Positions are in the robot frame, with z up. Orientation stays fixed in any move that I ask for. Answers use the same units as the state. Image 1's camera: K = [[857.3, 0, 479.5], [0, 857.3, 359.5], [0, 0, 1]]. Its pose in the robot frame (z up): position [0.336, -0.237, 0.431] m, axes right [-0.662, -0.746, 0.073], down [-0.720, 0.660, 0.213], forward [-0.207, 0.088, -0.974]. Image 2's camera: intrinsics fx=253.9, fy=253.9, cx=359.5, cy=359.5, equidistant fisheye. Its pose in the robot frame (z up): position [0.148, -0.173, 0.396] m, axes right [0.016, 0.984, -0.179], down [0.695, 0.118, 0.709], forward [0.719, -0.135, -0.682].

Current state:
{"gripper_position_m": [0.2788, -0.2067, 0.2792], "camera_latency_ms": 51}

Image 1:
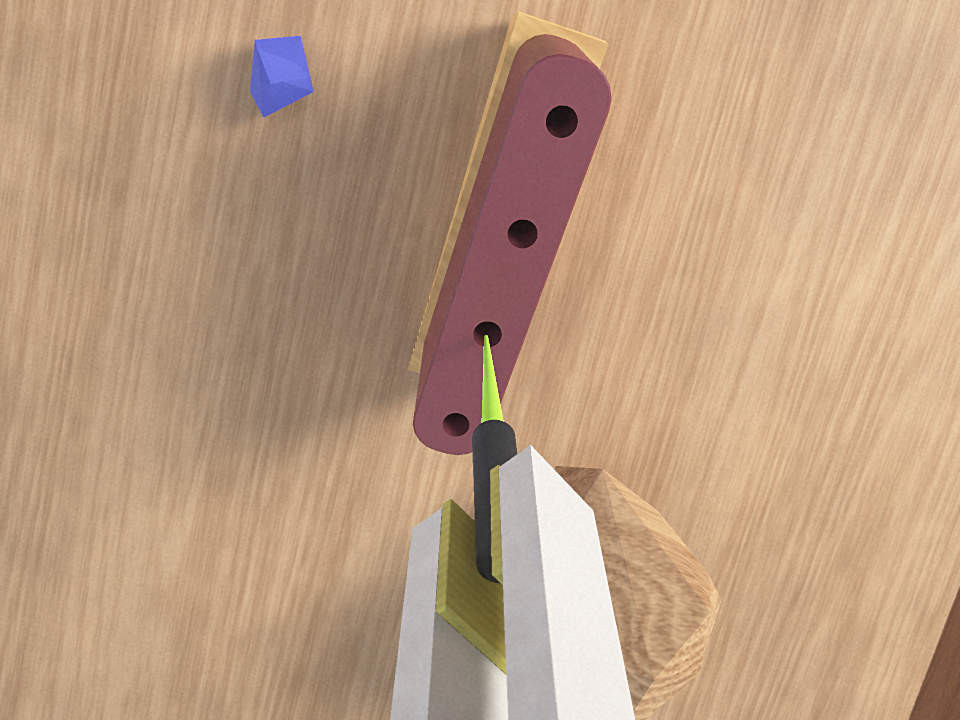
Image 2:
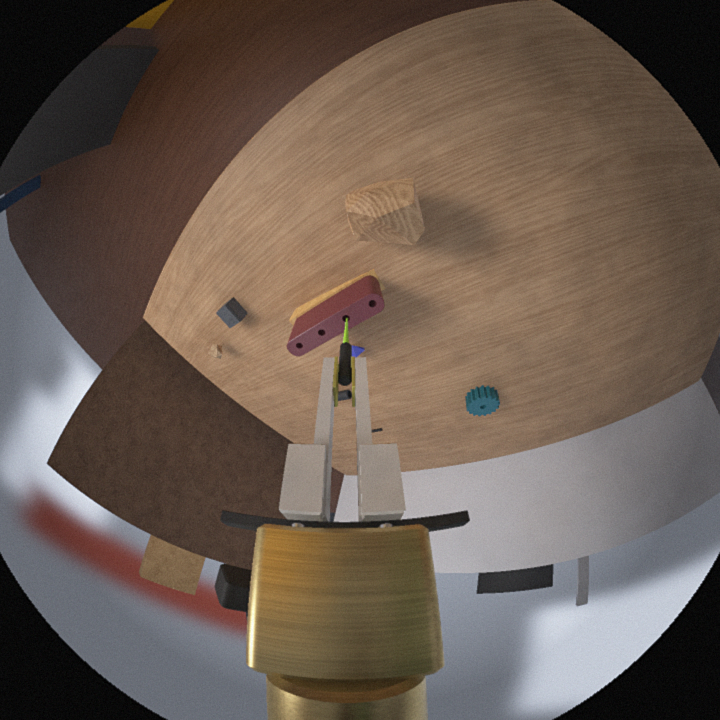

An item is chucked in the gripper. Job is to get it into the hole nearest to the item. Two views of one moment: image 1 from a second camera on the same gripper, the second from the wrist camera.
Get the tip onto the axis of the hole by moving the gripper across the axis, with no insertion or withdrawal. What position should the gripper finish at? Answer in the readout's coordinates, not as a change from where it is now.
[0.2790, -0.2074, 0.2794]
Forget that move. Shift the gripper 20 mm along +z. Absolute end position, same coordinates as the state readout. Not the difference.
[0.2788, -0.2067, 0.2992]
